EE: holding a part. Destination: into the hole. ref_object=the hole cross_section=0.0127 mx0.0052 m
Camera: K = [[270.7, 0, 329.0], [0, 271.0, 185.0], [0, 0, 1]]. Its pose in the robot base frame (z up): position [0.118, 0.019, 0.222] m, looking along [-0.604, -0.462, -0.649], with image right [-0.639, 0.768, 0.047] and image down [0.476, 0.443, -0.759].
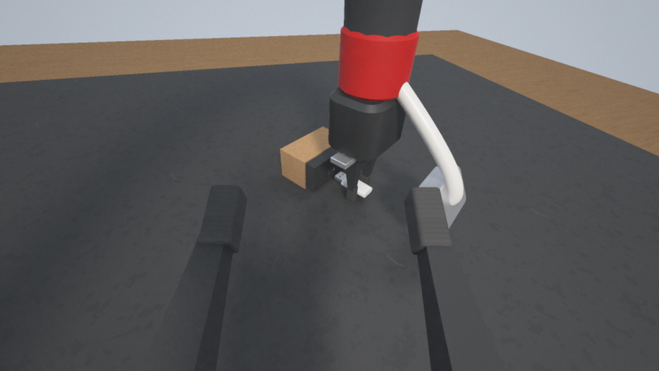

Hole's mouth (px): (331, 170)
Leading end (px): (337, 174)
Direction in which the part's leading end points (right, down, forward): [-0.76, -0.47, 0.44]
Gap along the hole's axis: 10.1 mm
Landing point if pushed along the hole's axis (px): (331, 171)

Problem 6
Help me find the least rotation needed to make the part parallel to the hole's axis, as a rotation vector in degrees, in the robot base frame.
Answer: [2, 0, 0]

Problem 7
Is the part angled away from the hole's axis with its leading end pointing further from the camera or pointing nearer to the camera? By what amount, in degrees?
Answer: Nearer, 1°

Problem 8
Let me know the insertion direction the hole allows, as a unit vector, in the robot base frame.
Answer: [0.00, -1.00, 0.00]

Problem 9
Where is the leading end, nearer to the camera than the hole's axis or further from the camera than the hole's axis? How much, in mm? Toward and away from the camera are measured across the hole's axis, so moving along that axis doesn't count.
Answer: Can't tell exactly from this view: probably between 9.0 mm nearer and 3.0 mm further. I'd look again from closer, or from another side.

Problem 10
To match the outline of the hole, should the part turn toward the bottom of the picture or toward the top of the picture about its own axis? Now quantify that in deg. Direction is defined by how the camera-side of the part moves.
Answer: Can't tell exactly from this view: somewhere between 10° up and 38° down. I'd look again from closer, or from another side.

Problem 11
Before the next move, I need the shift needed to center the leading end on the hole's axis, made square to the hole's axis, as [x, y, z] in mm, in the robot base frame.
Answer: [-0.3, 0.0, 1.2]
